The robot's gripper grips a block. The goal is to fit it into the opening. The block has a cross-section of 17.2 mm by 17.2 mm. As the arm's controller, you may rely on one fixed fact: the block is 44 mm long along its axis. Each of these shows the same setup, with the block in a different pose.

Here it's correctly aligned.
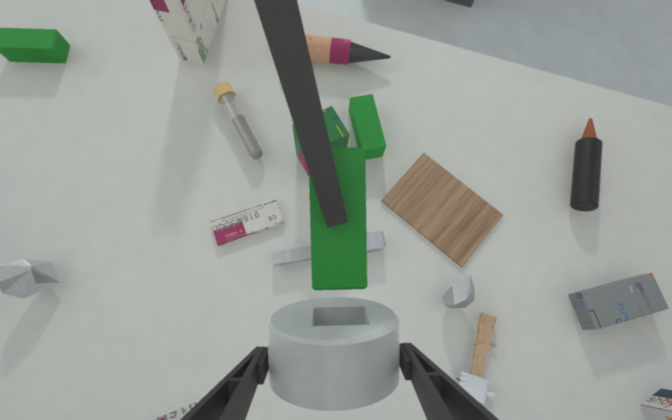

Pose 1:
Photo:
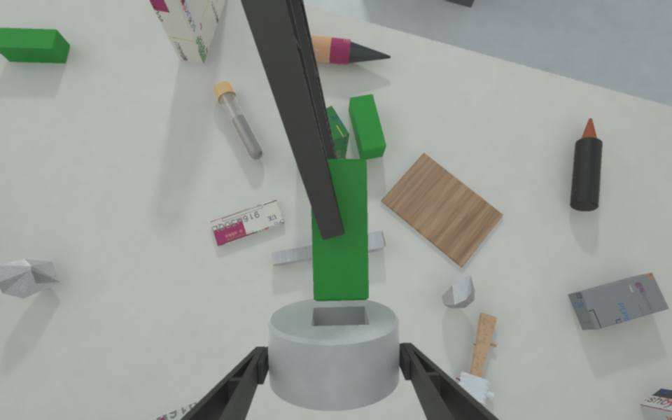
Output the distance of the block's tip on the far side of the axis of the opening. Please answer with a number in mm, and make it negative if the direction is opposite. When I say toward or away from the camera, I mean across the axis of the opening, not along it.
0.0
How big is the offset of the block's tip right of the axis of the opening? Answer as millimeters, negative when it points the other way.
+0.4
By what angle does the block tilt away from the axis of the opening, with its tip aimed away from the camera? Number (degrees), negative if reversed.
0
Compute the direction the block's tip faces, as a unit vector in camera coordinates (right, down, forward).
[0.02, 1.00, 0.08]

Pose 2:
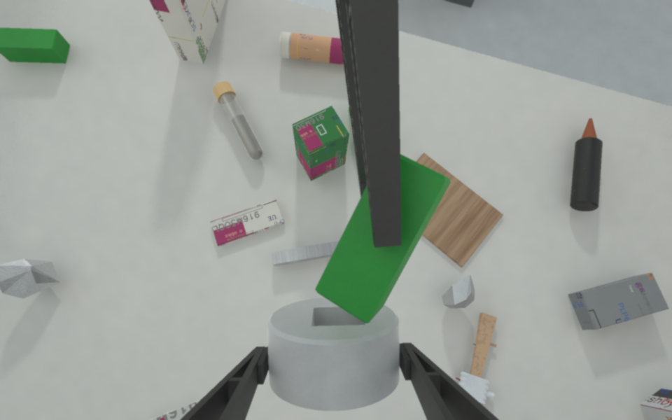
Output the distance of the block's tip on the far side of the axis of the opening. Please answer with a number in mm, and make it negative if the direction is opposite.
-16.7
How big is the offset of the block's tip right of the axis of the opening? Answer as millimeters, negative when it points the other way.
+3.0
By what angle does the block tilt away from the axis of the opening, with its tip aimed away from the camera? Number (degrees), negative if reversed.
+7
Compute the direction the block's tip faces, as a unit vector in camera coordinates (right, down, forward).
[-0.43, 0.88, 0.19]

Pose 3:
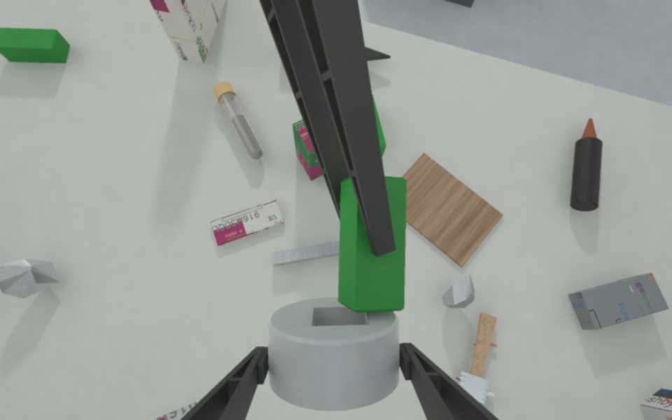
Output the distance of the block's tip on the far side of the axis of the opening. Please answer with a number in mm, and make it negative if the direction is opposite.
+3.3
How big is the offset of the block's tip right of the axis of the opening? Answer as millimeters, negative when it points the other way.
+10.1
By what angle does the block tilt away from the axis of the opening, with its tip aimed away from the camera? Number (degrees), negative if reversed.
-8
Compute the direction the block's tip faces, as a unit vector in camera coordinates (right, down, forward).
[-0.03, 1.00, -0.05]

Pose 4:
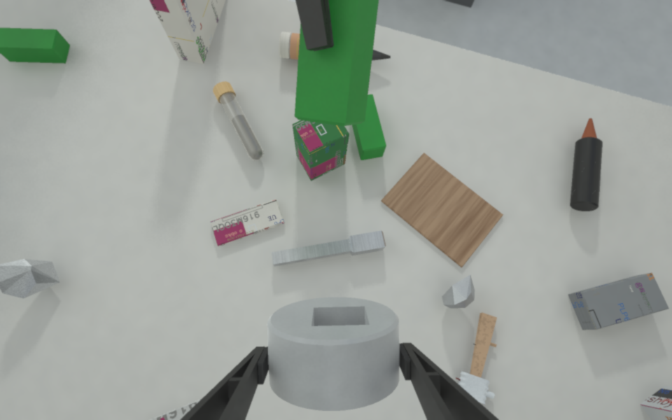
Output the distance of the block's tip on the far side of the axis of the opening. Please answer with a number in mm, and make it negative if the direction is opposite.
+0.9
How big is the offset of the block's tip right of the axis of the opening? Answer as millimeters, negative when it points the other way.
-1.7
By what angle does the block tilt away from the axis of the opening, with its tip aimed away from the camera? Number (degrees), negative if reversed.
+13
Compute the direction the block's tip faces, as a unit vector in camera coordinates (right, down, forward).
[-0.10, 0.95, 0.29]

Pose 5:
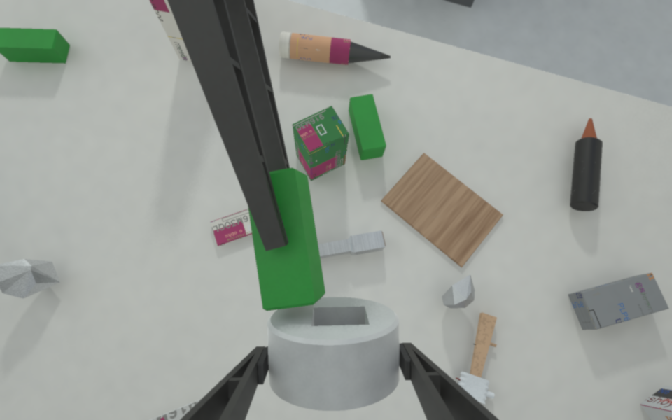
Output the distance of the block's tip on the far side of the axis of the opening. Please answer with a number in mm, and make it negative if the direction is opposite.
+1.9
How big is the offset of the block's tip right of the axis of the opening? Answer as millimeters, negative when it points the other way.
-14.4
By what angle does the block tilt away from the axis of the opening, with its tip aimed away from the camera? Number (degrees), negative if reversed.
-9
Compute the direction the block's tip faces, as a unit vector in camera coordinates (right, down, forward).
[0.16, 0.99, -0.06]

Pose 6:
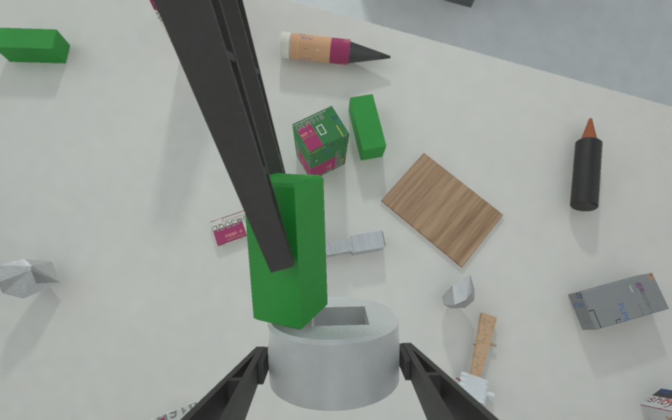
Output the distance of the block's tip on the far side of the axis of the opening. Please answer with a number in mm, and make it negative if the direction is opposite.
-4.0
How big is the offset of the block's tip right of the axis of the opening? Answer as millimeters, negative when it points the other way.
-15.6
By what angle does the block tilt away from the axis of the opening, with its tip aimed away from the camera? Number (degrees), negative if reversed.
+9
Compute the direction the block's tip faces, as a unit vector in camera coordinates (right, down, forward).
[0.03, 0.97, 0.23]

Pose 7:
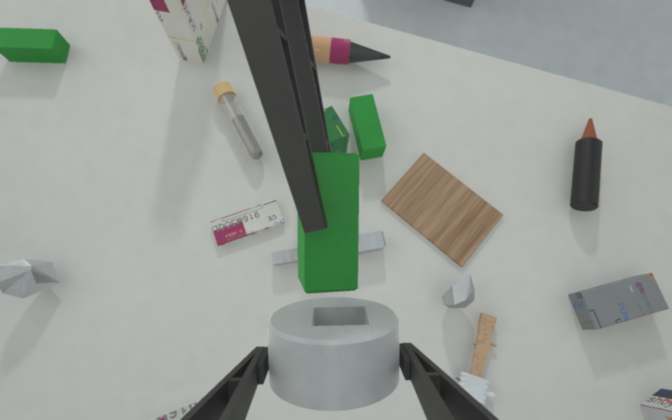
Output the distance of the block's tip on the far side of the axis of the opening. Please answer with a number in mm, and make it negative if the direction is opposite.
+2.3
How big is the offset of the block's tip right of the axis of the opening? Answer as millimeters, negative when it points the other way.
-4.2
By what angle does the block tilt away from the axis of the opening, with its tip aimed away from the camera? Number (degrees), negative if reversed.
+2
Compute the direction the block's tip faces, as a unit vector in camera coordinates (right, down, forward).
[-0.01, 0.99, 0.11]
